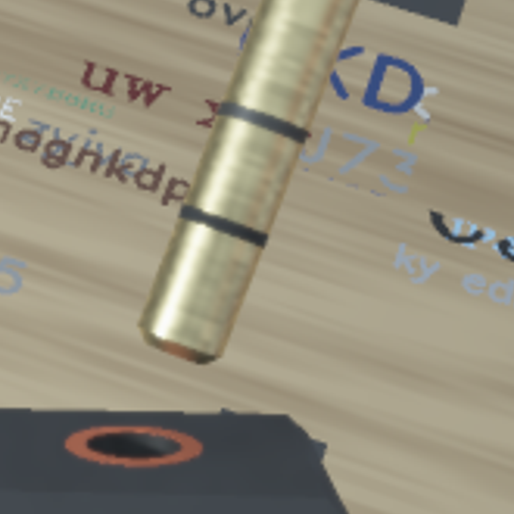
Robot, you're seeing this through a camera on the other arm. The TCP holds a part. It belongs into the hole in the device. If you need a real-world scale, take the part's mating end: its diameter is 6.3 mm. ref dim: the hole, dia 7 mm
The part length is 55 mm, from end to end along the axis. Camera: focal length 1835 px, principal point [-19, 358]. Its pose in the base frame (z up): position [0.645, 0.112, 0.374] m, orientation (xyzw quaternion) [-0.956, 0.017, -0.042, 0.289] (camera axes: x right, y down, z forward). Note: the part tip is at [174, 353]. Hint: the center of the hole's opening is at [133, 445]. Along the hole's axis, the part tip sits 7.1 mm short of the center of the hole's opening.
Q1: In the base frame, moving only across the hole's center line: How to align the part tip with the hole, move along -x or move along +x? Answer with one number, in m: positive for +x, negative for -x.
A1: -0.0024
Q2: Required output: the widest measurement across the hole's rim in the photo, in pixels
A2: 97
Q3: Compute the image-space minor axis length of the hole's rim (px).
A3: 27
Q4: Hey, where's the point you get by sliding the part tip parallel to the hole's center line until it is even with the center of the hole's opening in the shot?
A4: [170, 451]
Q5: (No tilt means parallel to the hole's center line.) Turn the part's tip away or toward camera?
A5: away
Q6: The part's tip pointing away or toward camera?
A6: toward
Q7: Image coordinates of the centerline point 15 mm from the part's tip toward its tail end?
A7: [252, 151]
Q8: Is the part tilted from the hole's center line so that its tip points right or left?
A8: Left
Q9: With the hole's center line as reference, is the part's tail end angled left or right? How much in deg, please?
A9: 19 deg right
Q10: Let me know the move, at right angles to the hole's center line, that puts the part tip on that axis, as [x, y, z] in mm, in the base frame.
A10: [-2.4, 1.2, -1.1]
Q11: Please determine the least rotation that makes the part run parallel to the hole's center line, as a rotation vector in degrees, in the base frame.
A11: [6, -15, 14]
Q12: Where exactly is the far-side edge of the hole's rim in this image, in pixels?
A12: [134, 432]
